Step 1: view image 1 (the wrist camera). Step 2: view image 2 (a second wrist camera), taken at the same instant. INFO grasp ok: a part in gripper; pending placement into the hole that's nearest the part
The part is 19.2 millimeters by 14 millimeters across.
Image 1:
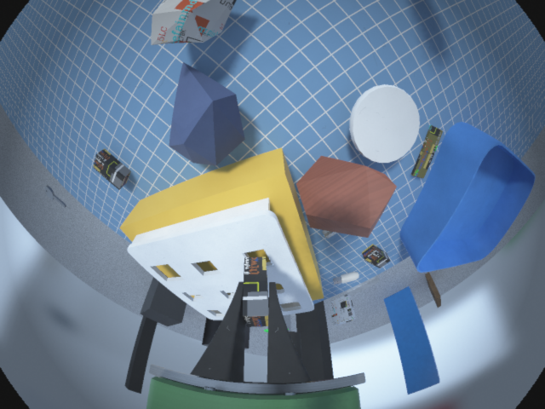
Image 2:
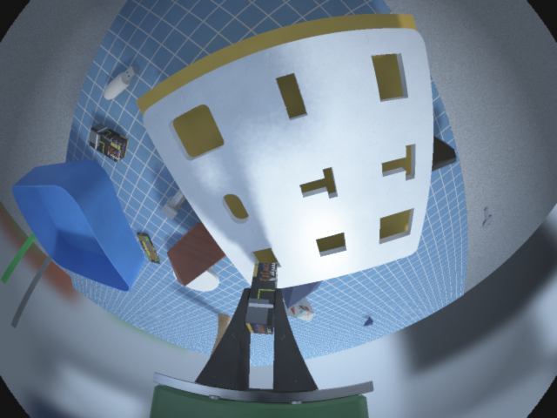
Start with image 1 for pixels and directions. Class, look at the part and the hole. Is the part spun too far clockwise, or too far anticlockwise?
clockwise
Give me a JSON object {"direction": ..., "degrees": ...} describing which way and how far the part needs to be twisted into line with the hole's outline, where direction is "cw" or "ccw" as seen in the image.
{"direction": "ccw", "degrees": 16.9}
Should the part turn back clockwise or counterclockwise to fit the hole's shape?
counterclockwise
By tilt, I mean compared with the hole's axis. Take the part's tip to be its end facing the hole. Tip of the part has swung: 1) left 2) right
1
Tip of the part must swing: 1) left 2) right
2
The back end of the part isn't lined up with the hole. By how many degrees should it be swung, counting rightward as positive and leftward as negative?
-3.5°
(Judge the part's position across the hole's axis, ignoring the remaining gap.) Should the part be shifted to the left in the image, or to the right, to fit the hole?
It should be shifted to the right.
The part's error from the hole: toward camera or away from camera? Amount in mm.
Toward camera, 3 mm.
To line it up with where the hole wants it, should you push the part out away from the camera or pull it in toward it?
Push out
